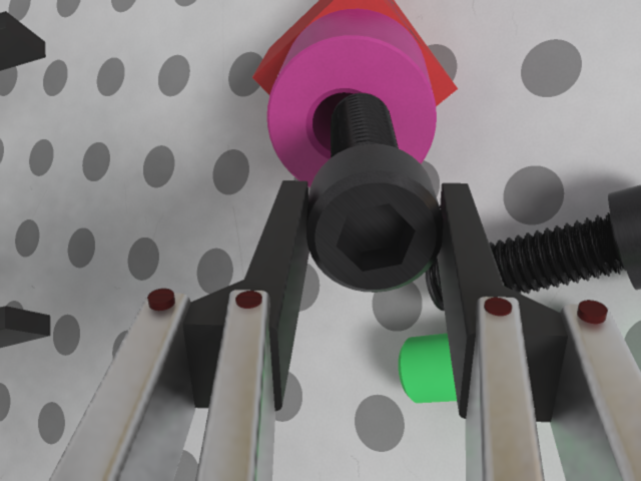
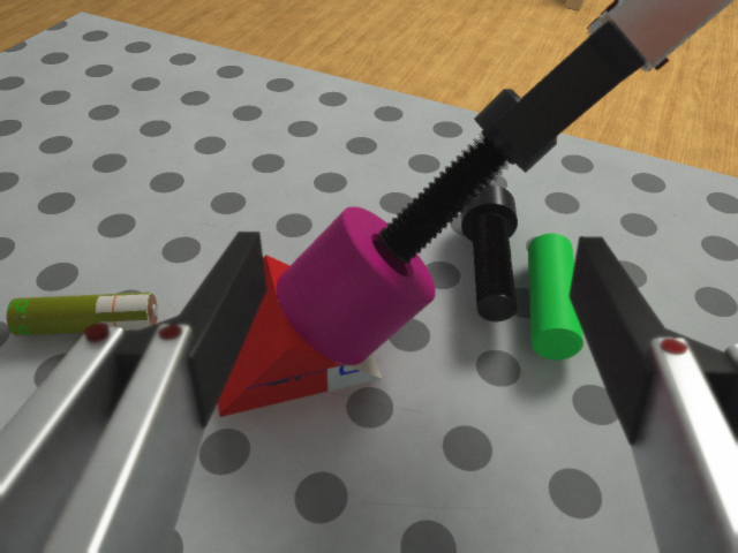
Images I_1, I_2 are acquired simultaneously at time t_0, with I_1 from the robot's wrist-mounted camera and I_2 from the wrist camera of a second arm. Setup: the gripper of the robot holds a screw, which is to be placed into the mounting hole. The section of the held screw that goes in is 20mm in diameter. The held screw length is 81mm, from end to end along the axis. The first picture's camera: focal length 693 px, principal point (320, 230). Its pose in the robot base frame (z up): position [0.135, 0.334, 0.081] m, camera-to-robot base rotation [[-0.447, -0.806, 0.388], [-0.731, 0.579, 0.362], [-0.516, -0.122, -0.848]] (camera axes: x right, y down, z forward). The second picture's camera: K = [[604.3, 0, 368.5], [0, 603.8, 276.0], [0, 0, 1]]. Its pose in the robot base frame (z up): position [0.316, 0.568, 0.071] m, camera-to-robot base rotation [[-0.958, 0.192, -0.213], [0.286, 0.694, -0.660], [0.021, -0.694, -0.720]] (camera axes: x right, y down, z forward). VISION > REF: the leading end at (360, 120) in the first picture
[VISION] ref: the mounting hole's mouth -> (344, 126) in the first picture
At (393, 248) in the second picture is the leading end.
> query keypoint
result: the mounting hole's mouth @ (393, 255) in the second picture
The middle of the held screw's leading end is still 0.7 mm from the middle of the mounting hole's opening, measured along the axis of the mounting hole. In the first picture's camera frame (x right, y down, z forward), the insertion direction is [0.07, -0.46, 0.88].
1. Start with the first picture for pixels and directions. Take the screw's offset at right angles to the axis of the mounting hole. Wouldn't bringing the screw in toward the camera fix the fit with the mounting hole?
No
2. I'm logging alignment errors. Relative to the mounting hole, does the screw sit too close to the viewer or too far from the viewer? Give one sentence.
It sits too close to the viewer.
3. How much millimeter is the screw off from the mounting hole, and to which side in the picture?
5.2 mm to the right
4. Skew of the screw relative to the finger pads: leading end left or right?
left
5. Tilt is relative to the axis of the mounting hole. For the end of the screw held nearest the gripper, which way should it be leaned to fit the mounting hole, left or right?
left
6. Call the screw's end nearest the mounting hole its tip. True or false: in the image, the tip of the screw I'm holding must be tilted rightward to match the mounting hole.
True
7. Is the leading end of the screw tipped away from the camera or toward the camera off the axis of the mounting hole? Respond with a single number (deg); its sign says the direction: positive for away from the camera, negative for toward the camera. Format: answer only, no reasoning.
0.4
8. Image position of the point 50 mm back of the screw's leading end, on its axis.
(368, 182)
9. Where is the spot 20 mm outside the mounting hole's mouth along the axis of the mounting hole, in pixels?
(341, 148)
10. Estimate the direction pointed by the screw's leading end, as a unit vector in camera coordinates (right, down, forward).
[0.01, -0.46, 0.89]
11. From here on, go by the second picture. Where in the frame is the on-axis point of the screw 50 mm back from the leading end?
(476, 168)
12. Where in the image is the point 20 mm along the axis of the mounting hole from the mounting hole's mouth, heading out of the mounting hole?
(425, 224)
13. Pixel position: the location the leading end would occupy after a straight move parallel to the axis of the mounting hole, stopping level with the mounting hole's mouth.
(392, 248)
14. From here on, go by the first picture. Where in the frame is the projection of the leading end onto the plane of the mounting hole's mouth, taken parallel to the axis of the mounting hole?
(360, 120)
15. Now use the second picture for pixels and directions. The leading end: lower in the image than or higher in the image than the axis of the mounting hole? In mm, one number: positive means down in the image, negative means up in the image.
-2.3
